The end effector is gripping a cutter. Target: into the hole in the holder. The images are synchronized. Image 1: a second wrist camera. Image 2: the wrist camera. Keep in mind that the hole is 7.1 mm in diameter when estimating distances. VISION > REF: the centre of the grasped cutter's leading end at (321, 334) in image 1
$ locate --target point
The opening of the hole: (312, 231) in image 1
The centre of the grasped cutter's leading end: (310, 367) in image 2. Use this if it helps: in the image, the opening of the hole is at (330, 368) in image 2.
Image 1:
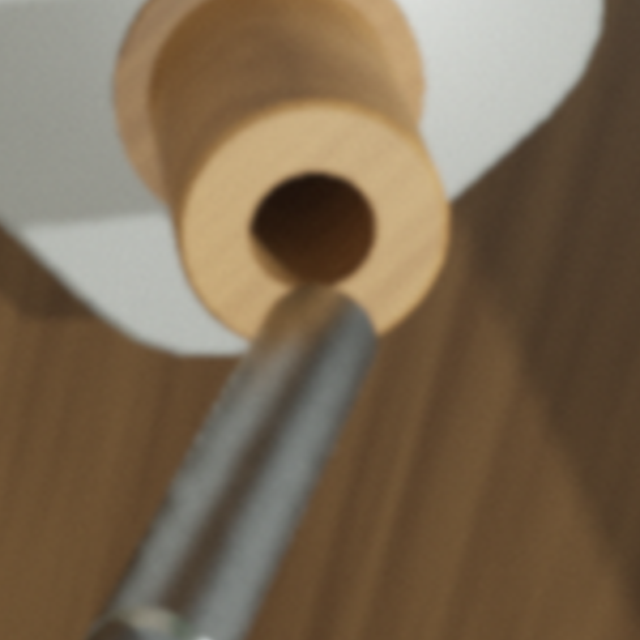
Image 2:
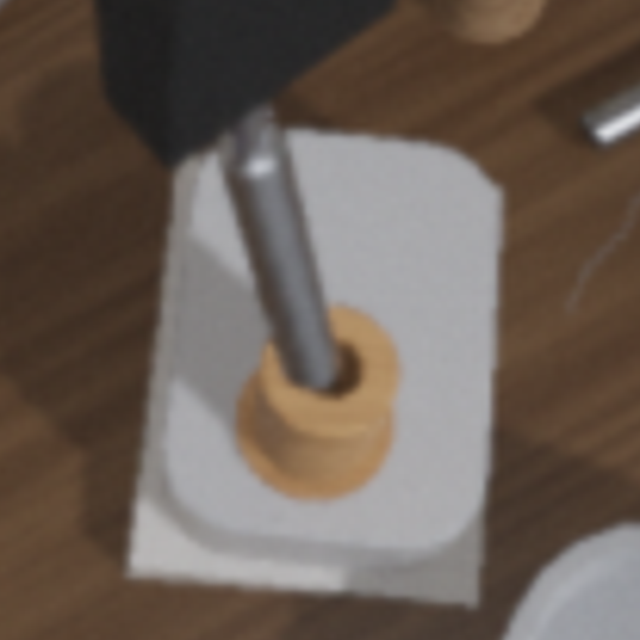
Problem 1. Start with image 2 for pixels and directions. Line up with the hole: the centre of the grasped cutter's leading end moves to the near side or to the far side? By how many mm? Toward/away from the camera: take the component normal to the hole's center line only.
2.5 mm to the far side

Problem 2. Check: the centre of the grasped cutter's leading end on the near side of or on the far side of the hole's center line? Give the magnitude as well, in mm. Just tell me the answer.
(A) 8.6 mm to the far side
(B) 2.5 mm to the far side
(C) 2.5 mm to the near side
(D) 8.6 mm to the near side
C

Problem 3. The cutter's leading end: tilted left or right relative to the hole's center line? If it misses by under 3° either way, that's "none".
right

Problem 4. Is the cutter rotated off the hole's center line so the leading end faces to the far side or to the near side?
near side

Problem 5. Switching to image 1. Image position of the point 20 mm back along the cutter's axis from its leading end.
(238, 497)

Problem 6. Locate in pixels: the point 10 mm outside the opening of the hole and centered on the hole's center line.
(335, 303)

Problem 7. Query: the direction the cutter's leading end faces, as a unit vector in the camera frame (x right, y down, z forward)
[0.30, -0.36, 0.88]

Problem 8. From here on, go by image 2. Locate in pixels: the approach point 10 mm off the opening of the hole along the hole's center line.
(338, 340)

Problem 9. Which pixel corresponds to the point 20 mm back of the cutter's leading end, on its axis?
(281, 258)

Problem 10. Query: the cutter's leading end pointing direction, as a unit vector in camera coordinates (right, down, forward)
[0.20, 0.55, 0.81]

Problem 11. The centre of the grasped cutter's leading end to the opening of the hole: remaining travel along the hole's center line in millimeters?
6.7 mm

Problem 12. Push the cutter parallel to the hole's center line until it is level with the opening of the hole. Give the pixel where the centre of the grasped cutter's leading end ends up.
(306, 385)

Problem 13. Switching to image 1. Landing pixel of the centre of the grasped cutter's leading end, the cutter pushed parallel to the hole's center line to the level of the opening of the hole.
(307, 285)

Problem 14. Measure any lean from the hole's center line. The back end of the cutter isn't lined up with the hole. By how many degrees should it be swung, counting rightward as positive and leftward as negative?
+17.2°
